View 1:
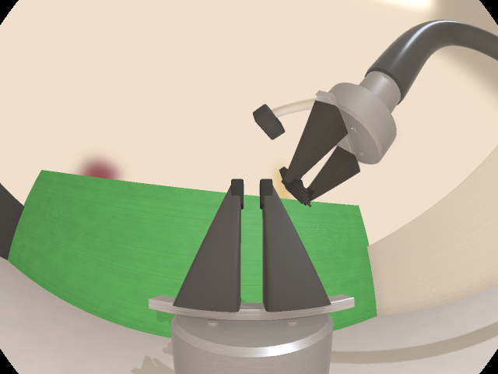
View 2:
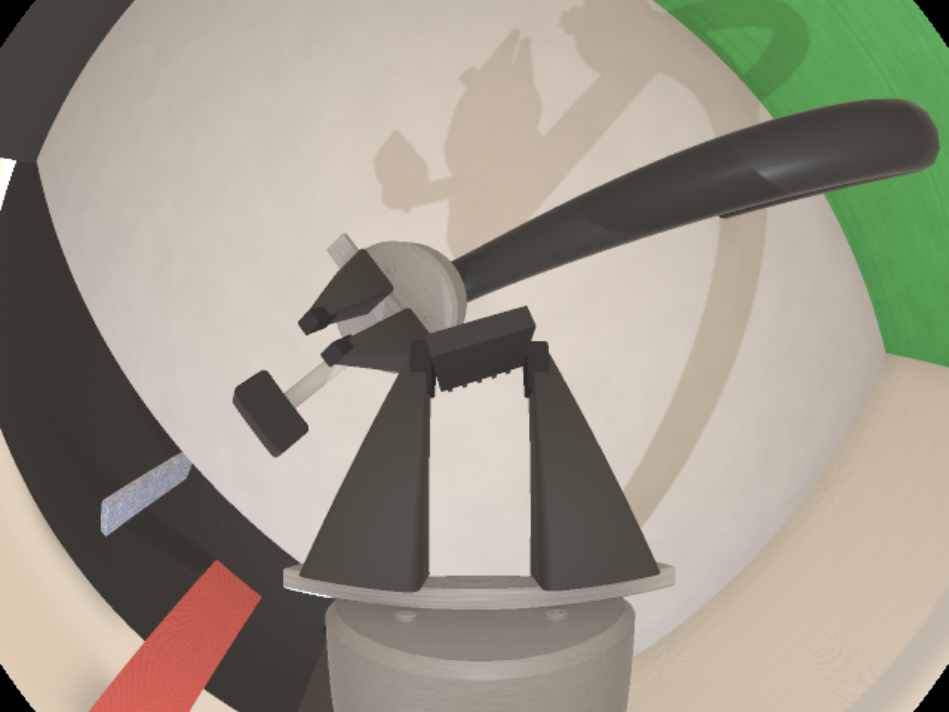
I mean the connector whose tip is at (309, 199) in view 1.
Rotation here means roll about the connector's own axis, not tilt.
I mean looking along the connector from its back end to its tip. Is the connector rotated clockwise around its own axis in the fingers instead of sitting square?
No

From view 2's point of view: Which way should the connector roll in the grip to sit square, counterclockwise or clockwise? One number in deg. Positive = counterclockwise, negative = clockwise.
-18

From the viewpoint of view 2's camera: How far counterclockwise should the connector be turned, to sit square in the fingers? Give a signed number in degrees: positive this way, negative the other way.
-18

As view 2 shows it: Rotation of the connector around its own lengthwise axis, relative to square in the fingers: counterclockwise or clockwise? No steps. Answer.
Counterclockwise

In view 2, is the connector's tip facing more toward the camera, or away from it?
Away
